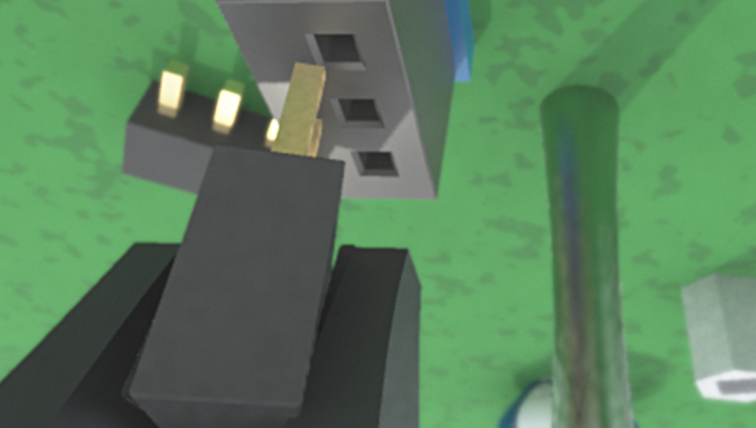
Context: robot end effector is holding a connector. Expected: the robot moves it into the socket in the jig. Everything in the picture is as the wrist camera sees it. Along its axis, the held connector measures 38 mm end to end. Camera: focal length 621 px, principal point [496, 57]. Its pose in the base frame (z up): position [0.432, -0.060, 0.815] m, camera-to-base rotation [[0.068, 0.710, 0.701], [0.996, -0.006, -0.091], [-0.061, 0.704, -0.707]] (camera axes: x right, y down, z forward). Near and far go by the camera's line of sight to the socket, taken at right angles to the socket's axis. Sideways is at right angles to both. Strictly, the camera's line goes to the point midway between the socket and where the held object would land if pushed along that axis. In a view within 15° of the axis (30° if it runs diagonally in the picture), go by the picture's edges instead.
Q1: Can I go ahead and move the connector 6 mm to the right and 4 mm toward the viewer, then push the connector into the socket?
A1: Not yet. Swing the connector's back end 5 deg to the left and 4 deg toward the viewer, pivoting on its leading end. Roll it 18 deg anticlockwise, as seen from its back end. Then make that move, and guide it straight in.
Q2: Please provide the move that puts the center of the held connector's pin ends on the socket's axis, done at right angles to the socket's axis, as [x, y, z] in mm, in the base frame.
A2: [-0.8, 7.0, 0.0]
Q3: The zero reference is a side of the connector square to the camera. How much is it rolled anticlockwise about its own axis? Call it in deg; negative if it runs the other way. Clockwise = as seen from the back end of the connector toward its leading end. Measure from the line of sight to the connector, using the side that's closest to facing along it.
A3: 6
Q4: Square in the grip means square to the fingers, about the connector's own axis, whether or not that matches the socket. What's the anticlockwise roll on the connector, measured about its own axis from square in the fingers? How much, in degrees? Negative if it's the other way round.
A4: -18
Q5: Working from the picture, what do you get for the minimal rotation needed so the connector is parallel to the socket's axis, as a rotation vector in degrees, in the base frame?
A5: [3, -5, 0]
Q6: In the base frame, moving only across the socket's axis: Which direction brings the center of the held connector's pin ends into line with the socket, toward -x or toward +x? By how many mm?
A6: -x, 1 mm
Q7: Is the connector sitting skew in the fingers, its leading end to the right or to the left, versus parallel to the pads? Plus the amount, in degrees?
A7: left, 3 deg
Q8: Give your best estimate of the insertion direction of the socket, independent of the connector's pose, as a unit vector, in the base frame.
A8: [0.00, 0.00, -1.00]
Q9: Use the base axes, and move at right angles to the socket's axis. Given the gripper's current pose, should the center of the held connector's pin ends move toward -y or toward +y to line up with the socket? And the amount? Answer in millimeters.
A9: +y, 7 mm
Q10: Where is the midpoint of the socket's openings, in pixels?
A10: [357, 113]
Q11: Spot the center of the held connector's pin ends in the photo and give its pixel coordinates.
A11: [308, 124]
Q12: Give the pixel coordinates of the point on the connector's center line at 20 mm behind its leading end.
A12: [274, 264]
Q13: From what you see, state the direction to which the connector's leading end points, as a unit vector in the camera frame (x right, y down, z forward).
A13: [0.01, -0.77, 0.64]
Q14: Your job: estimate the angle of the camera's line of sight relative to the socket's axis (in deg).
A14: 52 deg
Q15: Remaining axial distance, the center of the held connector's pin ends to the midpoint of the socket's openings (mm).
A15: 1 mm
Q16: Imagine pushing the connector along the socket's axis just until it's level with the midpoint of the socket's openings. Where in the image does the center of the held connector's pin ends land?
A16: [310, 117]
